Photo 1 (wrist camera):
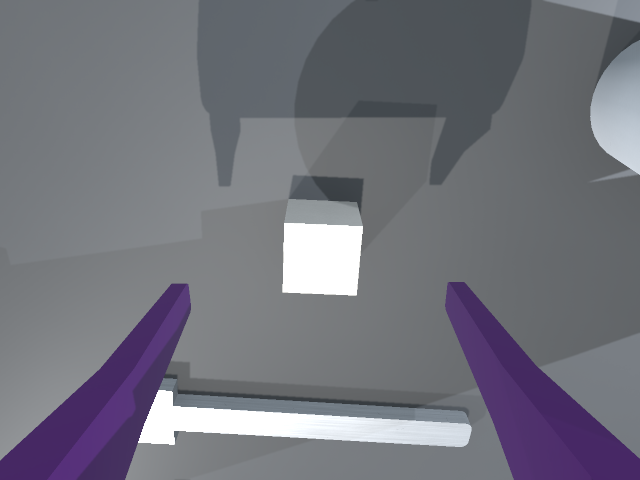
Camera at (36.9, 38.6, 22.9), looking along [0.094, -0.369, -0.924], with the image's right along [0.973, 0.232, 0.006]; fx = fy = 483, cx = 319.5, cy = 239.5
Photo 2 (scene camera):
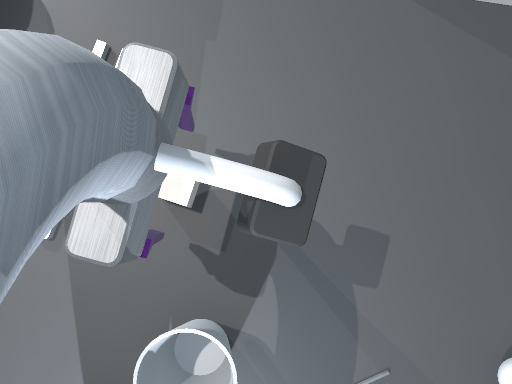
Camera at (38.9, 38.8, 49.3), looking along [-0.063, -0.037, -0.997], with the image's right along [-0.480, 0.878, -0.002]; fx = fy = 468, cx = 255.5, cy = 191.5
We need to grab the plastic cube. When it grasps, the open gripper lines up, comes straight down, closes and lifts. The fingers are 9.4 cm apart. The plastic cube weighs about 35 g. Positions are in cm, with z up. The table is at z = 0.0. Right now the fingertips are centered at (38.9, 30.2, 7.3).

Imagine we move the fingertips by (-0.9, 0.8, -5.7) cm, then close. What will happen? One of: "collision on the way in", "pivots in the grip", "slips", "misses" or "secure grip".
secure grip

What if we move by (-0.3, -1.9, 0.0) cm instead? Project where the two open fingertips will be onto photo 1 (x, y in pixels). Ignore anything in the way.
(176, 336) and (423, 334)

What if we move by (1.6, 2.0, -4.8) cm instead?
(257, 213) and (468, 212)

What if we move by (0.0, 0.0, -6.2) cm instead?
(221, 233) and (414, 232)
